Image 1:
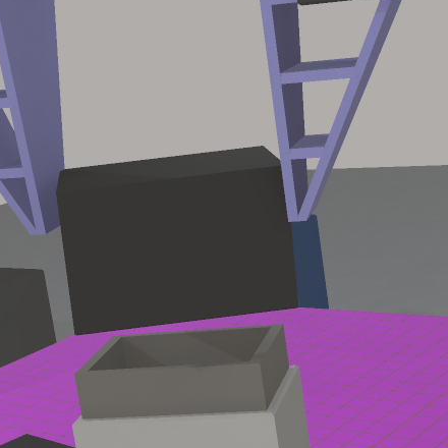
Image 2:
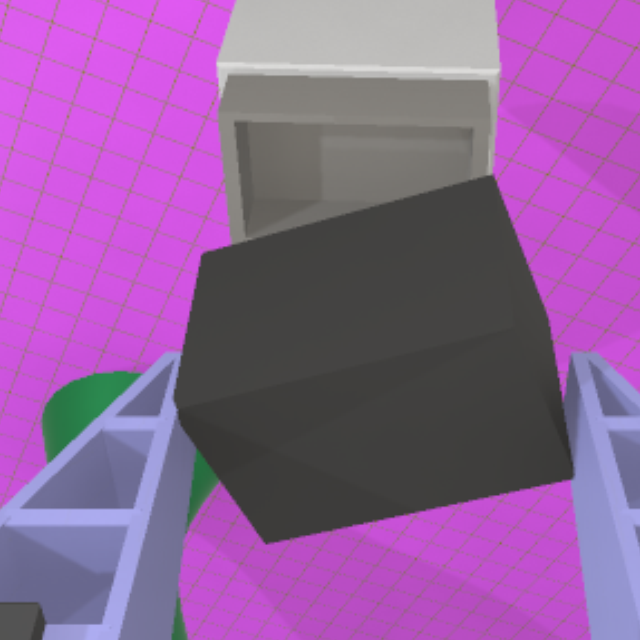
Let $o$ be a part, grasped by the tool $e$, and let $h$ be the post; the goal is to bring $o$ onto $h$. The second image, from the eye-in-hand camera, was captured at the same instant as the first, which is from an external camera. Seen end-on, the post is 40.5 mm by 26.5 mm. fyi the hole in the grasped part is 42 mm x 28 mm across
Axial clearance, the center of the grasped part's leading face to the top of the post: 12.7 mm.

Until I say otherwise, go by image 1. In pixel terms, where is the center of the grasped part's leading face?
(181, 302)
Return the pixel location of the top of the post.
(181, 348)
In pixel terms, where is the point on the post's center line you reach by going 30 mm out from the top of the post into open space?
(160, 214)
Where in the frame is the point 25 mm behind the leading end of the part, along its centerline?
(168, 184)
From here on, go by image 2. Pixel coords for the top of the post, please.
(354, 184)
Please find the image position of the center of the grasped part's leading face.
(379, 284)
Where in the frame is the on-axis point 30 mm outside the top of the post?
(339, 330)
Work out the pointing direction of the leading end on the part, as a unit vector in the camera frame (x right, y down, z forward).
[0.00, -0.56, 0.83]
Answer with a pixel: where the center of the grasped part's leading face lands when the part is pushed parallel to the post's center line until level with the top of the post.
(383, 227)
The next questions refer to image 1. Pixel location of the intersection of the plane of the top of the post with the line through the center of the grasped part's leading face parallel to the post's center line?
(190, 360)
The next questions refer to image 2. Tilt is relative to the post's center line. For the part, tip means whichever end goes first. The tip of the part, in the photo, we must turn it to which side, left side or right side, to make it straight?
right
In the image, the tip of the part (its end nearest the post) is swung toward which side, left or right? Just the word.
left
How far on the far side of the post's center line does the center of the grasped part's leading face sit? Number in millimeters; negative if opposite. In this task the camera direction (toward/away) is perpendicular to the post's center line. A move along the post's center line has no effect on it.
8.4
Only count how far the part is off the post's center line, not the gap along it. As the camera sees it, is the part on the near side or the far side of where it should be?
the far side
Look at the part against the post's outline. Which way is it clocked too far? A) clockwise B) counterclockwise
B
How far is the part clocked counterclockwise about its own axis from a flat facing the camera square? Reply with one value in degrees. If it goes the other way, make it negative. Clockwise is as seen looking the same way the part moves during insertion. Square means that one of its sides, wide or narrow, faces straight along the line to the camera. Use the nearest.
19.8
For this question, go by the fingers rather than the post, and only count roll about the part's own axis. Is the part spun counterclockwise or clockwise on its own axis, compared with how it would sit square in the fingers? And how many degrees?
counterclockwise, 19.6 degrees
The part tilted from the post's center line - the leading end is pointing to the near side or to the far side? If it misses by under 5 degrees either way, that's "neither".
neither
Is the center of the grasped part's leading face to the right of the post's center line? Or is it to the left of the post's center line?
right
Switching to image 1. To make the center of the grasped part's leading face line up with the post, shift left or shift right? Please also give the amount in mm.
left, 1.5 mm
